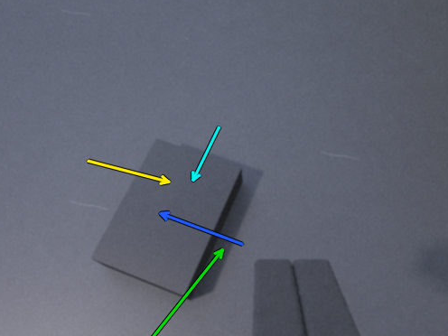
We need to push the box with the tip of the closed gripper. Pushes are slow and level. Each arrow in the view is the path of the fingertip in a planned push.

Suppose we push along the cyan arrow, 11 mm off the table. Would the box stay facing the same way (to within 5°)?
Yes.
